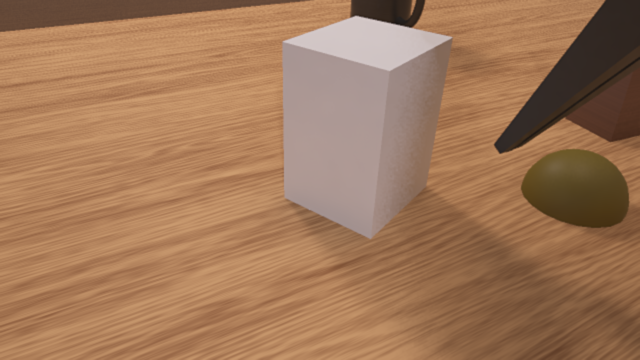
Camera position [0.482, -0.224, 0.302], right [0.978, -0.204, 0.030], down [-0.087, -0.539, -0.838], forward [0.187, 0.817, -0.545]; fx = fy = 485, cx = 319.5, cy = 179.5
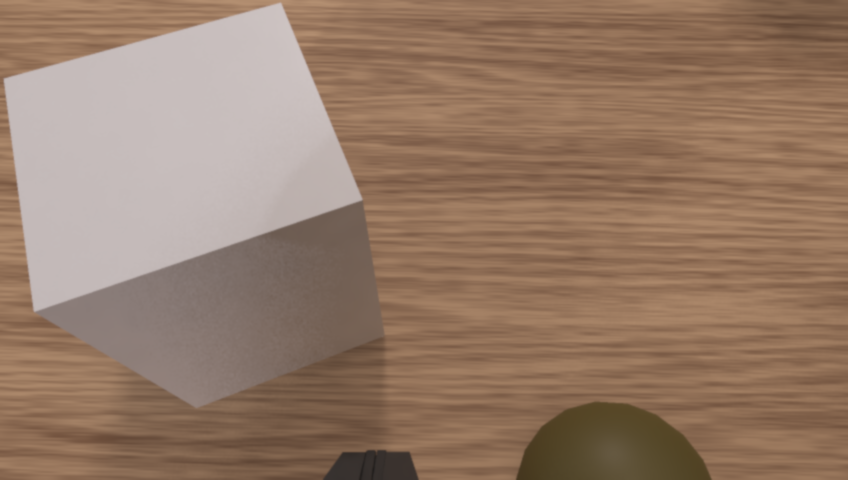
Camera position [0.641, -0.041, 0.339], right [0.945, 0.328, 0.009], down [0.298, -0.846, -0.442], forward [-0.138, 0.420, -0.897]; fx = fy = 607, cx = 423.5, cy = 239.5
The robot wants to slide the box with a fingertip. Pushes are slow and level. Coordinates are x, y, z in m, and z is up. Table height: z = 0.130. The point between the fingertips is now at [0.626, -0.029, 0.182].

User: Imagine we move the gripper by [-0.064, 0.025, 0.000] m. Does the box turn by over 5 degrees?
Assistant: Yes.

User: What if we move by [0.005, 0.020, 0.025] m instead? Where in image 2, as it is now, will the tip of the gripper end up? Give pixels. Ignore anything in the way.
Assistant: [422, 367]
